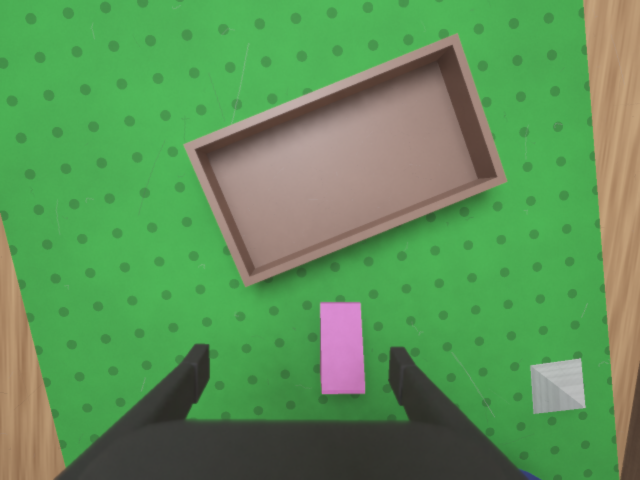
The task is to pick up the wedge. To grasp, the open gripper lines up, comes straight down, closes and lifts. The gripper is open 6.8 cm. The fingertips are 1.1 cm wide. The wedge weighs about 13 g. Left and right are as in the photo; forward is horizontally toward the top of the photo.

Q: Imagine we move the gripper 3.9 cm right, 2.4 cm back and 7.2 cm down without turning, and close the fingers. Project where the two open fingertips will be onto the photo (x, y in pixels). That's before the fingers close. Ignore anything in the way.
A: (311, 348) and (430, 350)

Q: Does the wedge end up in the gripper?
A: Yes.

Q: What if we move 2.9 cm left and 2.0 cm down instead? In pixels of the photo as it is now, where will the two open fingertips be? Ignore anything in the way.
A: (151, 343) and (311, 345)

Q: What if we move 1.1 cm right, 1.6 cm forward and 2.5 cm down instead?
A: (247, 301) and (402, 304)

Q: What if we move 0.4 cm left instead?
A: (198, 362) and (378, 364)

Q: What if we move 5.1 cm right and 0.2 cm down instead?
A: (344, 357) and (516, 359)
